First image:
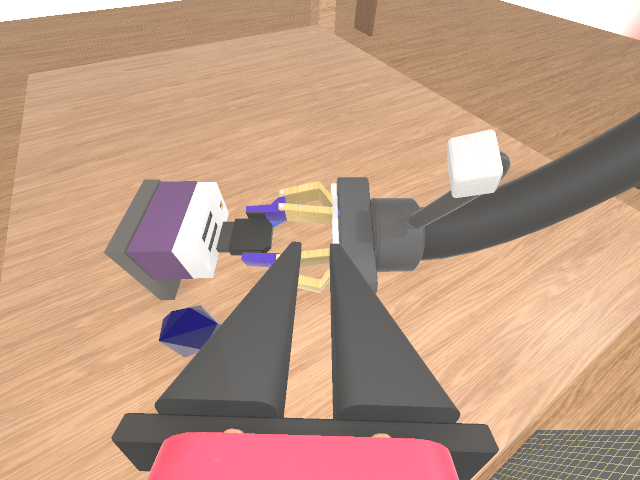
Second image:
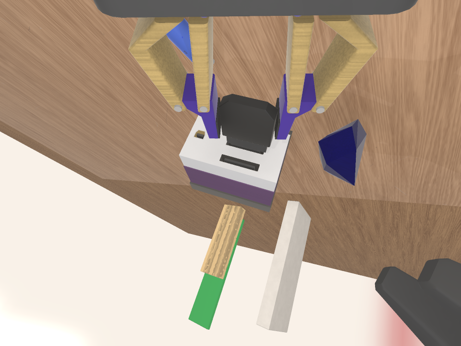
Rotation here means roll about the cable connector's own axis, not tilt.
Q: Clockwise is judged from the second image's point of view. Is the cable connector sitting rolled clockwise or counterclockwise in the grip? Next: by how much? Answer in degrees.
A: Clockwise, 16°
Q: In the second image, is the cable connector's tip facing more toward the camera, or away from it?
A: Away
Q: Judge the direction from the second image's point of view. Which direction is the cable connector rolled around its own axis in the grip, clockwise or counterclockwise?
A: Clockwise
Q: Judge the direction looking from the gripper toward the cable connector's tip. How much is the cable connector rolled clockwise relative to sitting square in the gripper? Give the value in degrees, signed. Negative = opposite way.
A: +16
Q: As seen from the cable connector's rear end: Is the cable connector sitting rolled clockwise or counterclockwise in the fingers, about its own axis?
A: Clockwise
